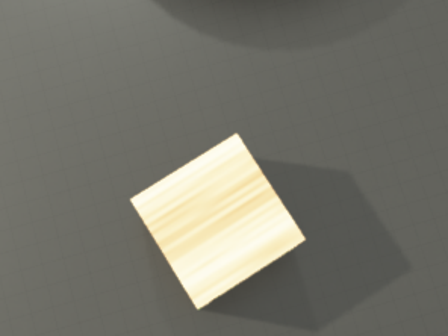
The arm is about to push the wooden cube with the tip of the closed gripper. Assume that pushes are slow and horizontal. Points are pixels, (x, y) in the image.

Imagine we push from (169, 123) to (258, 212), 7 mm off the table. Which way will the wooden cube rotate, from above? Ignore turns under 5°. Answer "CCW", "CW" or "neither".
CW
